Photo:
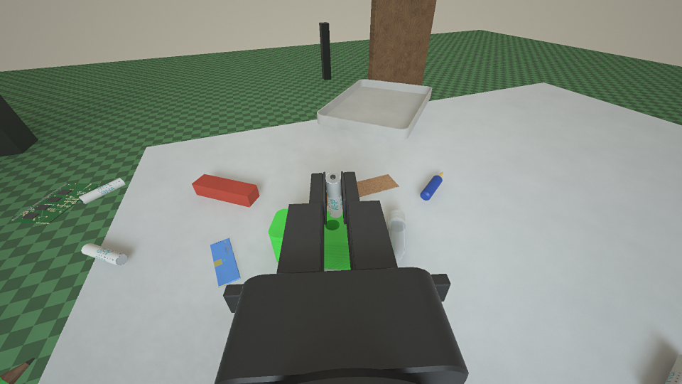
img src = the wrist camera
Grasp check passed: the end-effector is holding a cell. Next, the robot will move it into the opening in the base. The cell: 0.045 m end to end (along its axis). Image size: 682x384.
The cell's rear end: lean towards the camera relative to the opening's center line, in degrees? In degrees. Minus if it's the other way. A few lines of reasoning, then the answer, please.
If it were straight, the cell would be seen about 46° from end-on
It's seen about 32° from end-on
Its rear end leans 46 - 32 = 14° nearer to the camera, so its lower end points further from the camera
Answer: 14

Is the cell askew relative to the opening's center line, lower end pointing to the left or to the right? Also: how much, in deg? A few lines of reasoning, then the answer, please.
Lower end at (335, 212)
30 mm back along its center line: (334, 190)
If it were straight, that would be at (334, 183)
The difference has a component of 1.1 px to the left
At about 1.39 px/mm, that's 1.1 / 1.39 = 0.8 mm
Its rear end leans asin(0.8 / 30) = 2° that way, so its lower end points to the right
Answer: Right, 2°

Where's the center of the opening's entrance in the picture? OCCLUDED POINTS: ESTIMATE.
(332, 224)

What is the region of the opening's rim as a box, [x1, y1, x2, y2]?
[324, 219, 339, 230]

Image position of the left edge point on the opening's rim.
(324, 225)

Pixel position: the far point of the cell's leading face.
(335, 207)

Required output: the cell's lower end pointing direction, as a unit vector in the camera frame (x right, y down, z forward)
[0.03, 0.60, 0.80]

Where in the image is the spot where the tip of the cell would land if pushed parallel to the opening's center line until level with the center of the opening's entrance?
(336, 226)

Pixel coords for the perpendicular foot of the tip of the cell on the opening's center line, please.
(331, 210)
